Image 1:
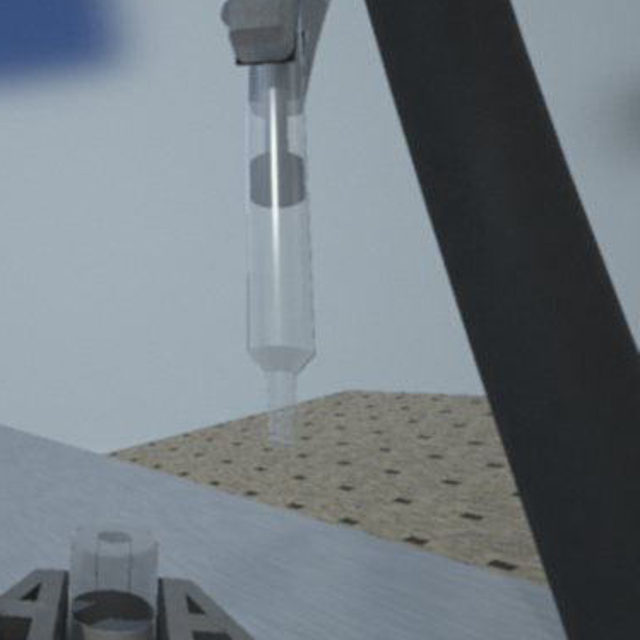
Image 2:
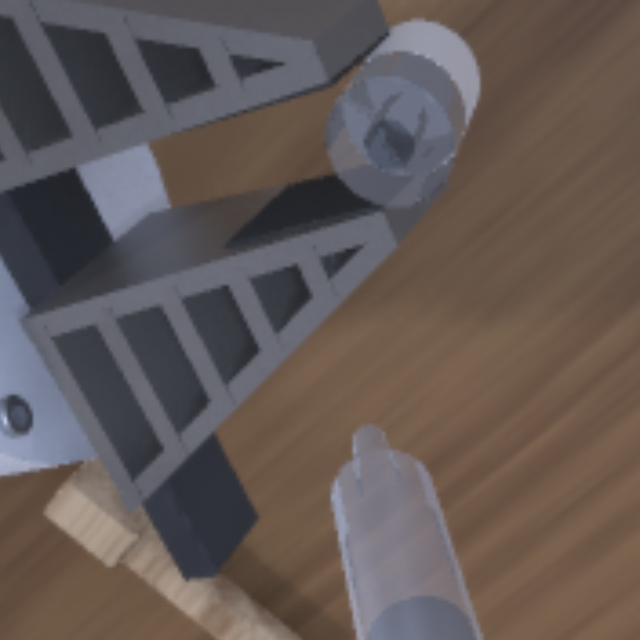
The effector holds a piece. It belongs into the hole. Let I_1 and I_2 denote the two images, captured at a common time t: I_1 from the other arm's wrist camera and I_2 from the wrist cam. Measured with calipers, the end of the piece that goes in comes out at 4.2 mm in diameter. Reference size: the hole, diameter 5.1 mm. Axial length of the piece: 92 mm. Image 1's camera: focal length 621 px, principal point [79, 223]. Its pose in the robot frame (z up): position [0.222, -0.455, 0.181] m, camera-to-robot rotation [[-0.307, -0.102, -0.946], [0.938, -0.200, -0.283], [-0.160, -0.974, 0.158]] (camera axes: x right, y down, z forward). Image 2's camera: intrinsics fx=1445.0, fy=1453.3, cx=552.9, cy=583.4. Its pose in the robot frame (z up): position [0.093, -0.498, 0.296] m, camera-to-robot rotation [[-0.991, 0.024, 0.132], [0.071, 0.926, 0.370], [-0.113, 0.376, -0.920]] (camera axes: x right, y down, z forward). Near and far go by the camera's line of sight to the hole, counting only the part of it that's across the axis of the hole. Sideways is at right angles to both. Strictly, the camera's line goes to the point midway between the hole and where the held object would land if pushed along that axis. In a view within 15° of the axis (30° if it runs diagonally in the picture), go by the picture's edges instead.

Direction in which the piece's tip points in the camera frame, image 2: [-0.21, -0.50, 0.84]
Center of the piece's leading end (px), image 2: [369, 440]
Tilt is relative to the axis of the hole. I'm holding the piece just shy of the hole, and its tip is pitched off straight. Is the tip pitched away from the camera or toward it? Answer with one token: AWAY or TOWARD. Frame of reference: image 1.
TOWARD
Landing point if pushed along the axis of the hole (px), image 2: [395, 366]
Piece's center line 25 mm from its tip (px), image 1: [278, 270]
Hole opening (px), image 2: [389, 144]
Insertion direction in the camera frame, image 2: [0.06, -0.55, 0.83]
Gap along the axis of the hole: 17.0 mm
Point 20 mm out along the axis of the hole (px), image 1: [119, 400]
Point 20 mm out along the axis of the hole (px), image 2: [353, 213]
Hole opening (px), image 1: [114, 537]
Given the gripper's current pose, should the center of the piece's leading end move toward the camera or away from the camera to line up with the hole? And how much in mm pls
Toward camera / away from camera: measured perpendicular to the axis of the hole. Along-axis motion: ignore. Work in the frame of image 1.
6.1 mm away
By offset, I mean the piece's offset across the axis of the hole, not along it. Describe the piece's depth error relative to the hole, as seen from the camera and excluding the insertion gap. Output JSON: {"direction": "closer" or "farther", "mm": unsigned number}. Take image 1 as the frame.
{"direction": "closer", "mm": 6.1}
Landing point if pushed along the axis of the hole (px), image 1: [282, 573]
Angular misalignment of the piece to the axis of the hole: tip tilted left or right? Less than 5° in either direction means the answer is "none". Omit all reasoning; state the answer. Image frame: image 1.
none
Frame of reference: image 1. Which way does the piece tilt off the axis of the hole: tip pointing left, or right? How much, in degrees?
0.7° left
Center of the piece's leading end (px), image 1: [282, 441]
